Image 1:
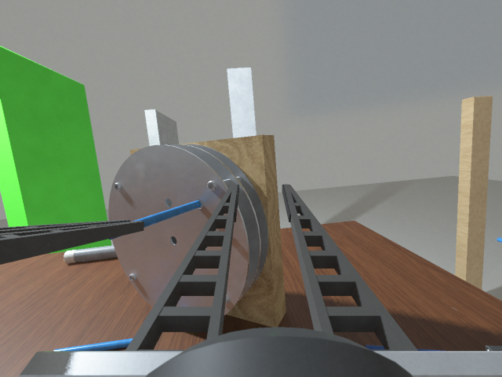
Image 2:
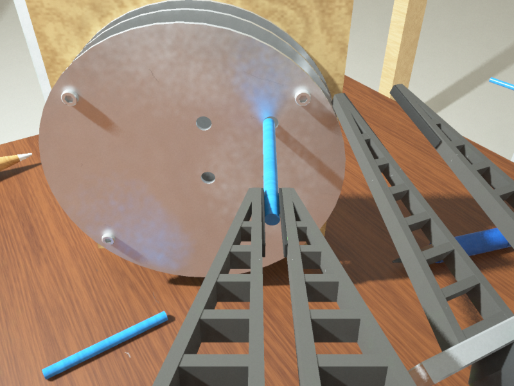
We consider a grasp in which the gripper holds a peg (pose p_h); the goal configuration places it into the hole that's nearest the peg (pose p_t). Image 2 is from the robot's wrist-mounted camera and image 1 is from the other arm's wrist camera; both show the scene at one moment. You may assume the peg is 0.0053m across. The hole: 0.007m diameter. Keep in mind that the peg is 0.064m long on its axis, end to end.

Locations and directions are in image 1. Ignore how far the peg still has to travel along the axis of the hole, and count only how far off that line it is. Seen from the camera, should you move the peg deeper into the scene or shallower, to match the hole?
Shallower

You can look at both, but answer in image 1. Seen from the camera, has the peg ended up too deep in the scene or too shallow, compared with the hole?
Too deep
